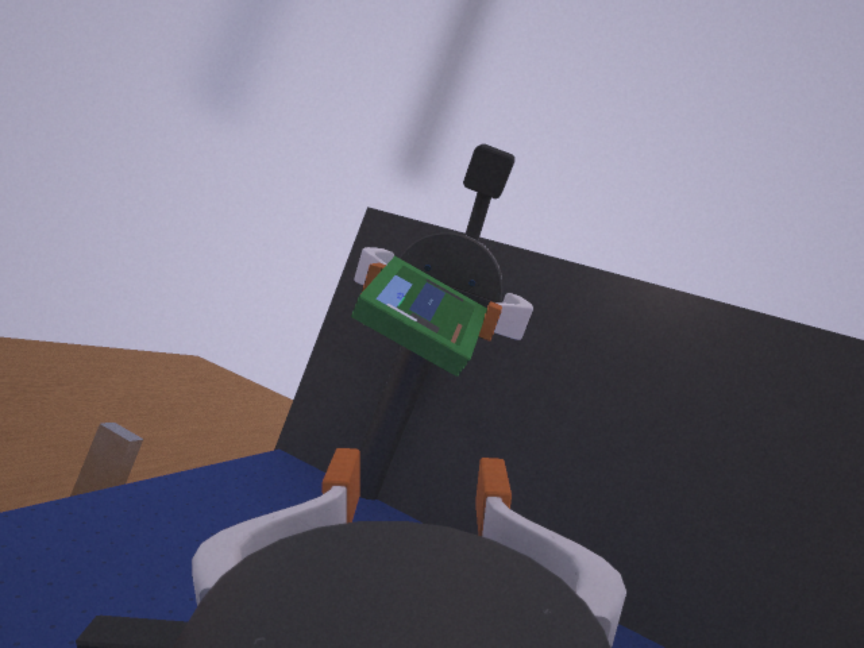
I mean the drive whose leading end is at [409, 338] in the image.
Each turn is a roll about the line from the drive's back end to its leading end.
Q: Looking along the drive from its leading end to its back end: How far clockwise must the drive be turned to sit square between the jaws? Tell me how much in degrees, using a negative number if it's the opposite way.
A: -12
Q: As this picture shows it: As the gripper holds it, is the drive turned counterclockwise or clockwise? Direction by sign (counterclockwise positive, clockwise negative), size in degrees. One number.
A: -12
